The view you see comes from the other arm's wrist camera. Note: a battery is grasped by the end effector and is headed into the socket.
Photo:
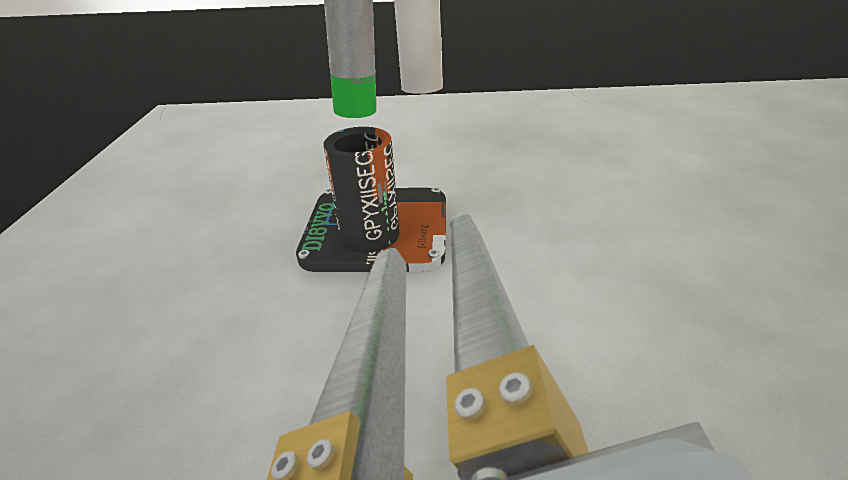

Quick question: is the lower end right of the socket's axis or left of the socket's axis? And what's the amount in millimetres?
Right, 0.6 mm

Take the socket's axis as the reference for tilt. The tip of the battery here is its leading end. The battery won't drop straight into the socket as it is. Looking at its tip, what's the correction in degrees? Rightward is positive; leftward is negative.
+3.8°

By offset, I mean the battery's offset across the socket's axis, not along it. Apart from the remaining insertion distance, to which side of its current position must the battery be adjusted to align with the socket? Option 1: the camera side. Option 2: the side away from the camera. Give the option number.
1

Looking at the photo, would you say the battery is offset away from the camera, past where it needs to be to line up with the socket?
Yes

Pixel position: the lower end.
[355, 111]

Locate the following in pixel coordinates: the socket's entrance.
[357, 139]

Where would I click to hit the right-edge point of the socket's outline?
[381, 137]

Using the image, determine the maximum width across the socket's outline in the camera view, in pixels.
48 px

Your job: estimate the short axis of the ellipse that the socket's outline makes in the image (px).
20 px

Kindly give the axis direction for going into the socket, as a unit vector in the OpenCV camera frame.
[0.03, 0.81, 0.58]

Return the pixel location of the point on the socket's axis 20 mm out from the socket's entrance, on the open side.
[351, 95]

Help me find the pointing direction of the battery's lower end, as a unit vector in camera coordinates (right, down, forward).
[-0.03, 0.83, 0.55]

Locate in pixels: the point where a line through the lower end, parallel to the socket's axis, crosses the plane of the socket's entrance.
[358, 137]
